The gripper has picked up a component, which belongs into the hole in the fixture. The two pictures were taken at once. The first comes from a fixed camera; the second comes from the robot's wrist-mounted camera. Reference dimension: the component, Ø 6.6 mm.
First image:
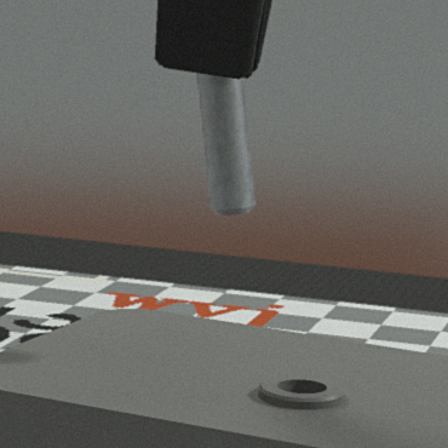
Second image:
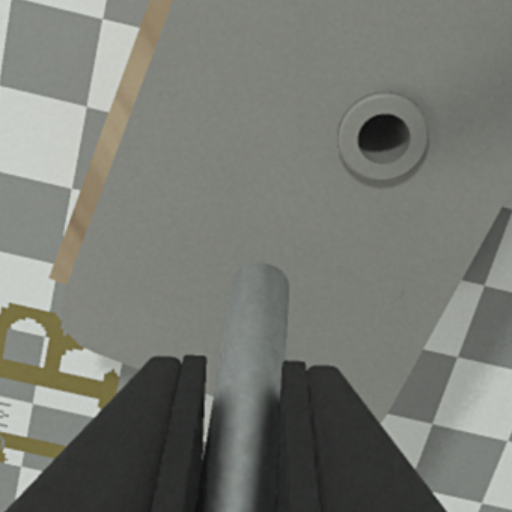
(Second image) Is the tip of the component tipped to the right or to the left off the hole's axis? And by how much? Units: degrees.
5° right
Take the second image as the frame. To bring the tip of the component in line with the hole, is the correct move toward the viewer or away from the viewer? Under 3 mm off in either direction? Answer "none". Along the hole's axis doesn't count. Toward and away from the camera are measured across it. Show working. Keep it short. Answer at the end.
The second image: tip at [261, 282], hole at [383, 139]
The first image: tip at [233, 212], hole at [302, 386]
Let g be the gap along the axis, d the offset away from the second image's camera, and s the offset to the right in the second image
s ≈ -17.8 mm
In the second image it looks 9.5 mm out along the axis: 0.3 g + 0.92 d + 0.24 s = 9.5
In the first image it looks 24.5 mm out along the axis: 0.96 g - 0.05 d - 0.27 s = 24.5
Solving: g = 20.9 mm, d = 8.1 mm
Answer: toward
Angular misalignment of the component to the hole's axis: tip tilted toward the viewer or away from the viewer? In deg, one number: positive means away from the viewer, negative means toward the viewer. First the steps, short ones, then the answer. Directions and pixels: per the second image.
Tip at [261, 282]
30 mm back along its center line: [239, 476]
If it were straight, that would be at [257, 435]
The difference has a component of 40.9 px away from the viewer
At about 10.0 px/mm, that's 40.9 / 10.0 = 4.1 mm
Its back end leans asin(4.1 / 30) = 8° that way, so its tip points toward the viewer
Answer: -8
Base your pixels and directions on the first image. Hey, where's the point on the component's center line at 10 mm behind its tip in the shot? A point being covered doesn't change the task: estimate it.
[226, 144]
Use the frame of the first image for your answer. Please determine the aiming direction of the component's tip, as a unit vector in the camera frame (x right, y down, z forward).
[0.09, 0.99, 0.11]
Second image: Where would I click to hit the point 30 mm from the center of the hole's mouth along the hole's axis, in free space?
[419, 220]
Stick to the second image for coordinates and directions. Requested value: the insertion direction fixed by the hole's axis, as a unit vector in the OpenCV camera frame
[0.03, -0.35, 0.94]
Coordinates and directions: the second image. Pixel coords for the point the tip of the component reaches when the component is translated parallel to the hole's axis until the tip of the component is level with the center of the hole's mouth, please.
[262, 217]
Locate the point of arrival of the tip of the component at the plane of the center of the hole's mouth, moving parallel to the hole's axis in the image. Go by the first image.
[226, 352]
